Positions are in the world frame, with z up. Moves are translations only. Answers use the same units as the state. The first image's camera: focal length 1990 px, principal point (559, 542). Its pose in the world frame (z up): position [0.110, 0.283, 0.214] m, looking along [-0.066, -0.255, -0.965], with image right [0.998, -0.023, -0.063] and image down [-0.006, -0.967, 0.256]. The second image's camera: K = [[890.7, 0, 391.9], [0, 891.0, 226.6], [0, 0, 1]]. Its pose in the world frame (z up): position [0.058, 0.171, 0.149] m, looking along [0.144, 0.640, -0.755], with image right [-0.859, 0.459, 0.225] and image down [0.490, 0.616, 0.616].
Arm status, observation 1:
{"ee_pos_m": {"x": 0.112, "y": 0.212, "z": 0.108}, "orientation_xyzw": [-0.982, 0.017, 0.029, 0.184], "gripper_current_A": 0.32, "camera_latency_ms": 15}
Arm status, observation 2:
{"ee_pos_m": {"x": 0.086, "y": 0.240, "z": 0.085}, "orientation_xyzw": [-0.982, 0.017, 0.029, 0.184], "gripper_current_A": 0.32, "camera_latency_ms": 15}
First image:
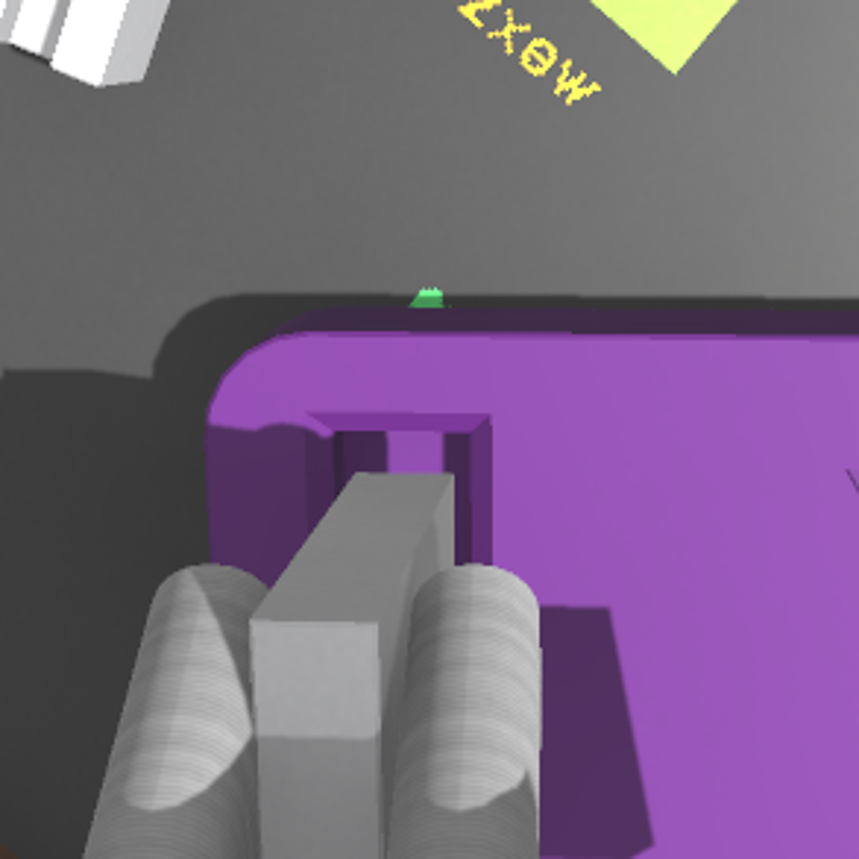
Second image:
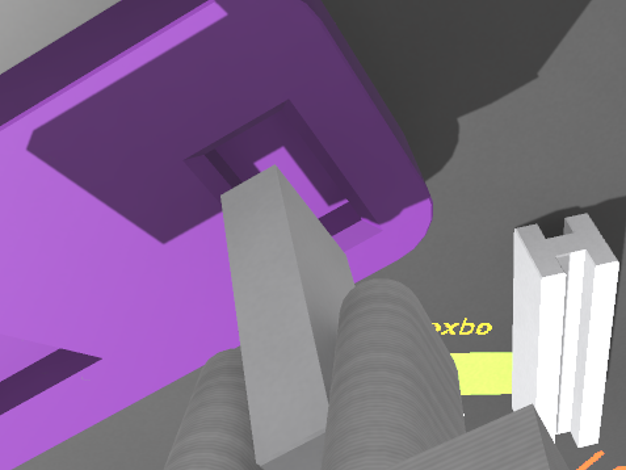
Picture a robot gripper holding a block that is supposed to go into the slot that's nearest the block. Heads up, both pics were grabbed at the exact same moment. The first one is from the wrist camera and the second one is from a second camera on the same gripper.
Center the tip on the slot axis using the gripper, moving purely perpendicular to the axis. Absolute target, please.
{"x": 0.085, "y": 0.240, "z": 0.085}
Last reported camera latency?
15 ms
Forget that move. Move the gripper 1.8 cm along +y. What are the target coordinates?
{"x": 0.086, "y": 0.258, "z": 0.085}
